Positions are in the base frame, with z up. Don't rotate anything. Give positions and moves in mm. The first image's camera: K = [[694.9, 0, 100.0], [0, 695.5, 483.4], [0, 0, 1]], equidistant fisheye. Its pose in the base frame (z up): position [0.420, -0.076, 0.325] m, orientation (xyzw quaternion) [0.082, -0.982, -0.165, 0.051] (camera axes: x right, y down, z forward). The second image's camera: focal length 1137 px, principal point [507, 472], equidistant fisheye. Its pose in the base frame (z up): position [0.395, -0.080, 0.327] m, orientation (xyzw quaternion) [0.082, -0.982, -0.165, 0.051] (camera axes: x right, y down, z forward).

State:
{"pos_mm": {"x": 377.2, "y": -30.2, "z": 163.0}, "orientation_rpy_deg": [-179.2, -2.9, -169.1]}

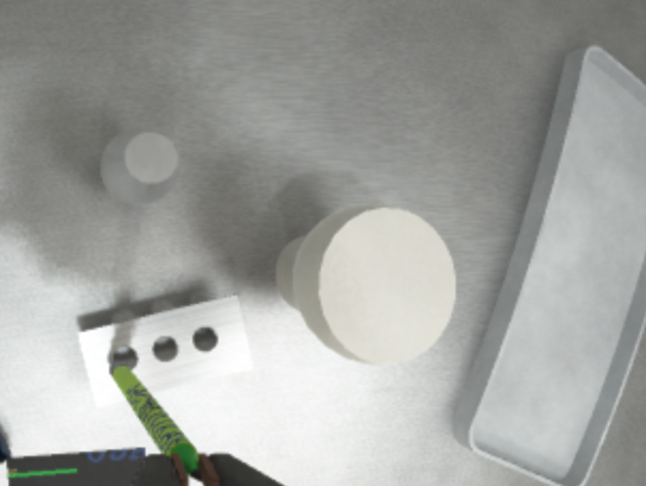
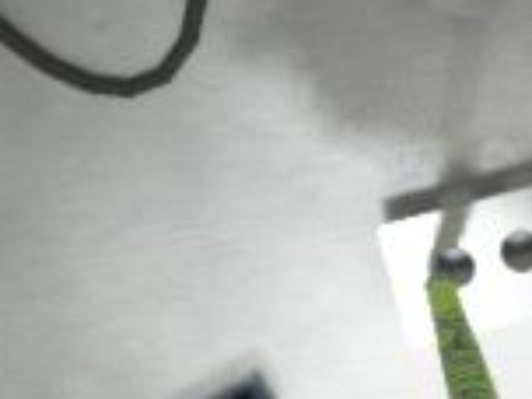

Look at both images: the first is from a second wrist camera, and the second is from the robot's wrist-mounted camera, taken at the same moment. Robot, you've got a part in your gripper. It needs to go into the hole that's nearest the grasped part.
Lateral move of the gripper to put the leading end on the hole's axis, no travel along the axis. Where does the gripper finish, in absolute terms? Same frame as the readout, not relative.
{"x": 373.3, "y": -33.4, "z": 163.0}
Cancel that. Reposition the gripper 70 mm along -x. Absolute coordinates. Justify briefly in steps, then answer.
Now at {"x": 377.2, "y": -30.2, "z": 163.0}
Move by {"x": -70.0, "y": 0.0, "z": 0.0}
x: 377.2 - 70.0 = 307.2
y: -30.2 + 0.0 = -30.2
z: 163.0 + 0.0 = 163.0
Answer: {"x": 307.2, "y": -30.2, "z": 163.0}
